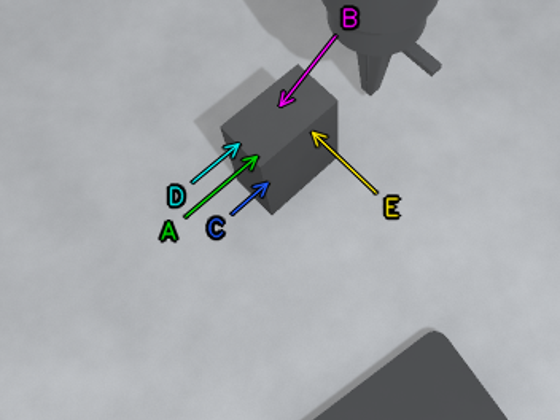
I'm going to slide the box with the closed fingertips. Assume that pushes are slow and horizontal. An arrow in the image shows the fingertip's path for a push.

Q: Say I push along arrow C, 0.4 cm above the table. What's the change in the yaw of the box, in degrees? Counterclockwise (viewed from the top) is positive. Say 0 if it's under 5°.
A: 0
